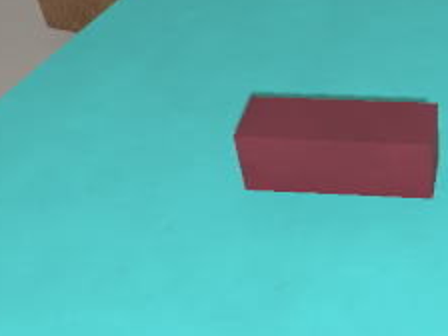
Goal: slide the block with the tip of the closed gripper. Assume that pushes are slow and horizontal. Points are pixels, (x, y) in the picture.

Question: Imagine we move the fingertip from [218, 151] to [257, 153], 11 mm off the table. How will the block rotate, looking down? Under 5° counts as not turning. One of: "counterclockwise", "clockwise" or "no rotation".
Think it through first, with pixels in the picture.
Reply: In the picture, it goes mostly right.
The center of mass is at [340, 147]. Projected to the push's height, it's at [341, 156].
The push's line passes through the center of mass.
Pushing right, through the center of mass, slides it with almost no turn.
Answer: no rotation
